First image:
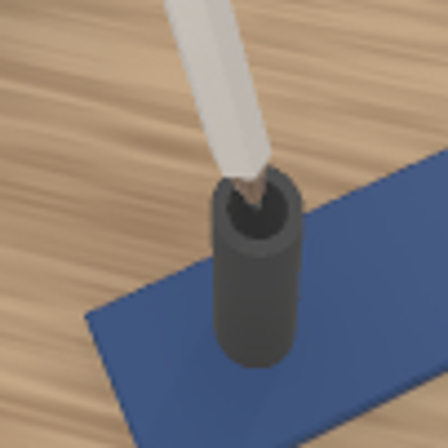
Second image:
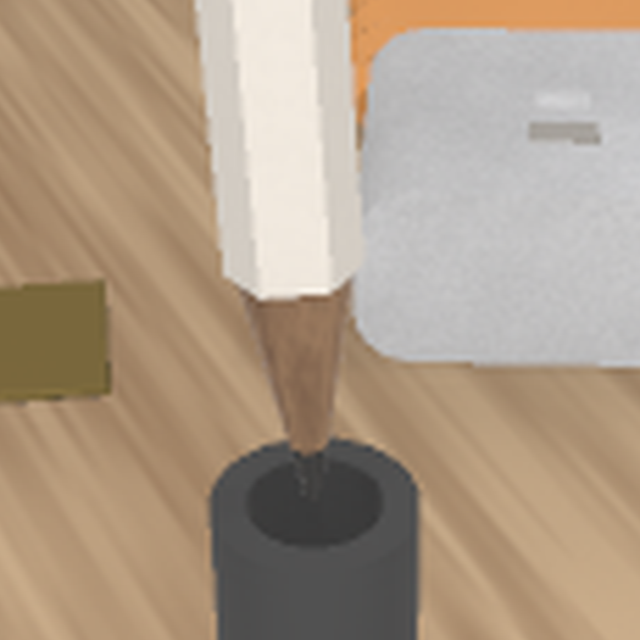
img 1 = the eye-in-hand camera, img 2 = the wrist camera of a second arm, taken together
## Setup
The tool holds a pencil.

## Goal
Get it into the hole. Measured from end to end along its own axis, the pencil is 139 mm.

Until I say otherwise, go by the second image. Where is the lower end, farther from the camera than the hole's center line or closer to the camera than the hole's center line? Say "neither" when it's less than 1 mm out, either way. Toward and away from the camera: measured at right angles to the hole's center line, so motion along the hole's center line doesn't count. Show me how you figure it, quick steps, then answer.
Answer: The second image: lower end at [313, 496], hole at [314, 502]
The first image: lower end at [257, 208], hole at [257, 209]
Let g be the gap along the axis, d the offset away from the second image's camera, and s the offset to the right in the second image
s ≈ -0.1 mm
In the second image it looks 0.4 mm out along the axis: 0.77 g + 0.64 d = 0.4
In the first image it looks 0.0 mm across the axis (right is positive): -0.83 d + 0.55 s = 0.0
Solving: g = 0.6 mm, d = -0.1 mm
Answer: neither

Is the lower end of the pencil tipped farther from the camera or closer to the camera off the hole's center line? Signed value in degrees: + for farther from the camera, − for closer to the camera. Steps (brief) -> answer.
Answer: If it were straight, the pencil would be seen about 50° from end-on
It's seen about 59° from end-on
Its top leans 59 - 50 = 9° farther from the camera, so its lower end points closer to the camera
Answer: -9

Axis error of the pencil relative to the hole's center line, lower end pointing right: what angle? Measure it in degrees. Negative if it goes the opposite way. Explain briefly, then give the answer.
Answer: Lower end at [313, 496]
20 mm back along its center line: [288, 197]
If it were straight, that would be at [306, 221]
The difference has a component of 18.2 px left
At about 17.68 px/mm, that's 18.2 / 17.68 = 1.0 mm
Its top leans asin(1.0 / 20) = 3° that way, so its lower end points right
Answer: 3

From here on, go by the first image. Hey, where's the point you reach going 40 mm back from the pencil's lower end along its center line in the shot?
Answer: [212, 54]

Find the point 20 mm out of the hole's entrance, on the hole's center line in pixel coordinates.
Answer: [259, 143]

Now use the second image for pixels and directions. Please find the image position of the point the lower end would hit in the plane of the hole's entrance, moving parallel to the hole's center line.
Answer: [313, 502]

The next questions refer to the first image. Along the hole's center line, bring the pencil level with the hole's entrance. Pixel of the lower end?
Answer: [257, 209]
